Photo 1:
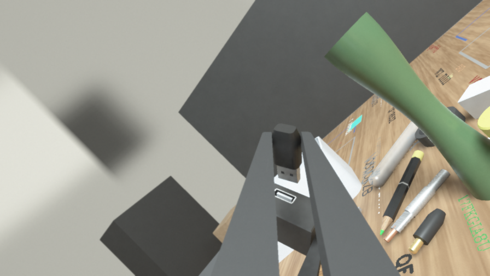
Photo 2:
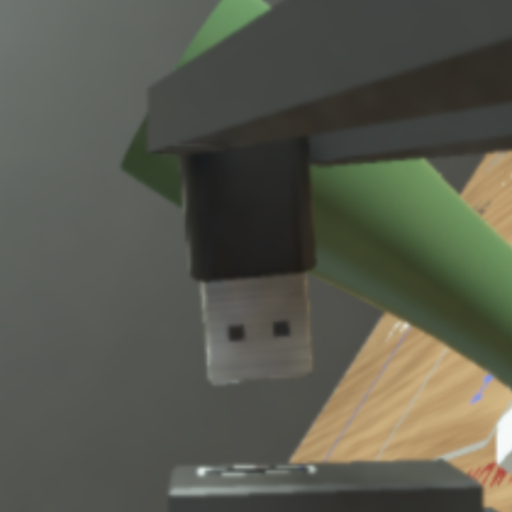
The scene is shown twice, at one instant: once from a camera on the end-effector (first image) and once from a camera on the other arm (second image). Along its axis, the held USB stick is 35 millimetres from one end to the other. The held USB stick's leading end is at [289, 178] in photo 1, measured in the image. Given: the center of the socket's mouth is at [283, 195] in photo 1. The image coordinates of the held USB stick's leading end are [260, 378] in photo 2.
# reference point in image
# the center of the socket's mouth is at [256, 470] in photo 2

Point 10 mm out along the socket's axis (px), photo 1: [284, 183]
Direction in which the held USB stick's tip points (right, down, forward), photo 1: [0.15, 0.79, 0.59]
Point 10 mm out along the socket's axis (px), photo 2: [254, 384]
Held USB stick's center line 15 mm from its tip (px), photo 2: [250, 248]
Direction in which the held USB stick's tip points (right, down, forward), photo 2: [0.09, 0.96, 0.26]
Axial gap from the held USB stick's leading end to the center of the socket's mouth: 10.4 mm
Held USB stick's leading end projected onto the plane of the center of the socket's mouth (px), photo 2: [262, 465]
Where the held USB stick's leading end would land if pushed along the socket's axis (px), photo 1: [289, 191]
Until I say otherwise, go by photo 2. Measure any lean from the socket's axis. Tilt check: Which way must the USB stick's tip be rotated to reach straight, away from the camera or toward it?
The tip must be rotated 3° toward the camera.
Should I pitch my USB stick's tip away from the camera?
No.
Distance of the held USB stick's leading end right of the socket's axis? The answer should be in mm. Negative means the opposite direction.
0.7
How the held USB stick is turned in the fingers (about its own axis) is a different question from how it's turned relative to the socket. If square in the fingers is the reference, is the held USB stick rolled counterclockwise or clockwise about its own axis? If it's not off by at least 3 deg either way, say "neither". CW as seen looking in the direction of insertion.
Clockwise
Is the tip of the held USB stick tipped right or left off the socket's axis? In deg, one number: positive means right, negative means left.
3
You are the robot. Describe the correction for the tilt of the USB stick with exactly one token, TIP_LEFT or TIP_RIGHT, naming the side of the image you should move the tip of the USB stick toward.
TIP_LEFT
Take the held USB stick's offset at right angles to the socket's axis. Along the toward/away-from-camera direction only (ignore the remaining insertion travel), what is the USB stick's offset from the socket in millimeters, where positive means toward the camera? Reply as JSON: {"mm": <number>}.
{"mm": -4.7}
